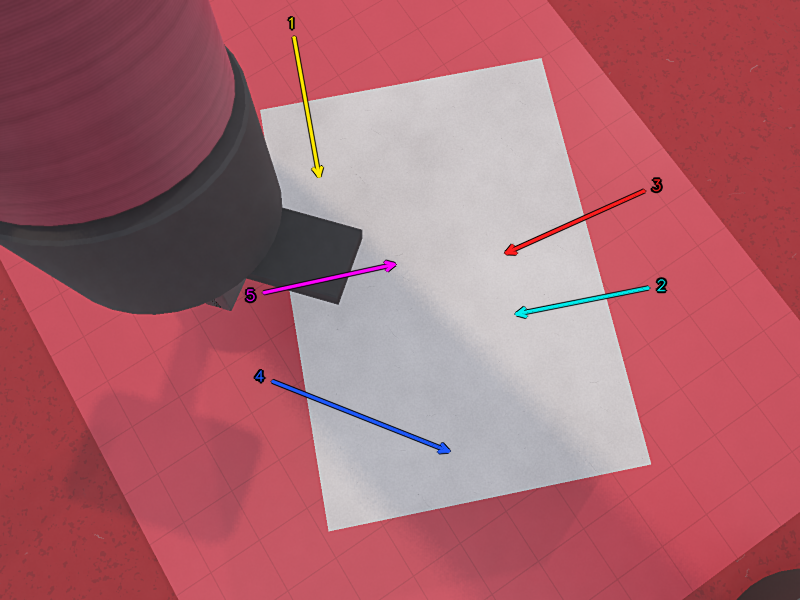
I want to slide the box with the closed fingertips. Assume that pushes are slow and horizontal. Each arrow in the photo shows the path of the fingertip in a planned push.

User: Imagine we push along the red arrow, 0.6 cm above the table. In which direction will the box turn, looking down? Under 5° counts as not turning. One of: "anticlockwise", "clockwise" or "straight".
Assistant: straight
